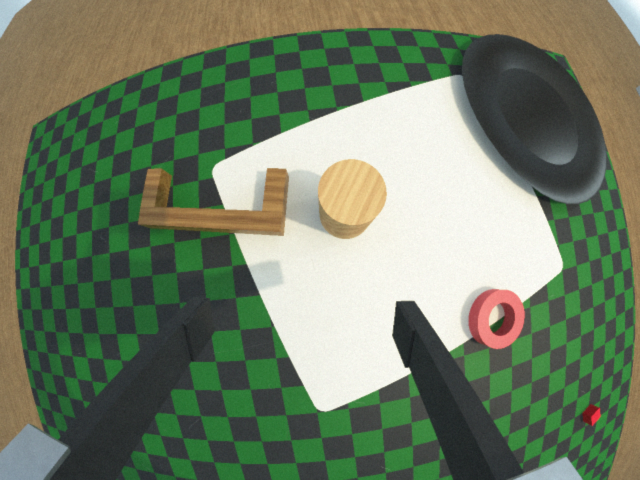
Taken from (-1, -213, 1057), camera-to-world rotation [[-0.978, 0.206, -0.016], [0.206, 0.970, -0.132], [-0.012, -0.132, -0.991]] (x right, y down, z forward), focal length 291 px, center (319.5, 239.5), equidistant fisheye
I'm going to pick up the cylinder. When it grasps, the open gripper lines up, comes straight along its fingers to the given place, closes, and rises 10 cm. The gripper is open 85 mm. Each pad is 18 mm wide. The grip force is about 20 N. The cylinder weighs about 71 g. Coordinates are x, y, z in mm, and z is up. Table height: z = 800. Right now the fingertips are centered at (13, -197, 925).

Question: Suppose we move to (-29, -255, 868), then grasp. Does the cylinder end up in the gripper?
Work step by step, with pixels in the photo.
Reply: Open fingertips: (287, 207) and (412, 208)
Their height above the table: 68 mm
Way in: clear.
The fingers overlap it by 4 mm from their tips.
They meet a corner or a slope.
That's too steep for friction to hold.
Answer: No

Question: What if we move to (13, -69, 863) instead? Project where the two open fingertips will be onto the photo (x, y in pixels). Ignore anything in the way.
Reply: (288, 462) and (399, 459)

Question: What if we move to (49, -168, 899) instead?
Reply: (186, 364) and (329, 374)

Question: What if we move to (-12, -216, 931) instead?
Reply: (249, 264) and (439, 264)

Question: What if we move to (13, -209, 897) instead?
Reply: (226, 288) and (377, 290)

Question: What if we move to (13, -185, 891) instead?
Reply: (237, 327) and (383, 330)

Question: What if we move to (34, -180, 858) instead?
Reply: (225, 331) and (345, 335)

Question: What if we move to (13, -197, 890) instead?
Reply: (234, 308) and (379, 310)

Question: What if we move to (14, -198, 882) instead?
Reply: (236, 305) and (375, 307)
